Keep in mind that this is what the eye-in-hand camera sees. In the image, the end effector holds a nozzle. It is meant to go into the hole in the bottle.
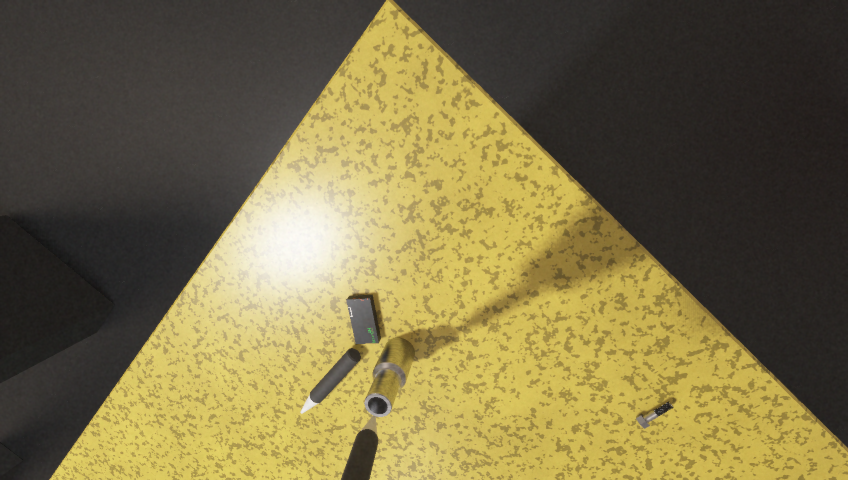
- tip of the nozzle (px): (373, 417)
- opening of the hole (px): (377, 405)
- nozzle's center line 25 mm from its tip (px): (366, 441)
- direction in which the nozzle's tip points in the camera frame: [0.02, -0.03, 1.00]
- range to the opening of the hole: 25.0 cm
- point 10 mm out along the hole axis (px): (372, 417)
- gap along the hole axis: 9.6 mm
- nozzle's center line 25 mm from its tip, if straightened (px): (359, 452)
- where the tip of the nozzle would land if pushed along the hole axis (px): (378, 405)
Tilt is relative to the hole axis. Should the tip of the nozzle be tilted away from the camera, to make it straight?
No
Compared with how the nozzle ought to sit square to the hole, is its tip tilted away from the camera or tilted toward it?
Away from the camera
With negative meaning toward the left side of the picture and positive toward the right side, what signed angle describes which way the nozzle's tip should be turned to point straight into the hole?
+3°
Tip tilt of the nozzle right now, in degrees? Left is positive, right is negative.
+3°
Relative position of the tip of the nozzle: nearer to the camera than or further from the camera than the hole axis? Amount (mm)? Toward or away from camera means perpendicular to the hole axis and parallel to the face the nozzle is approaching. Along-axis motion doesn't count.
0.2 mm nearer
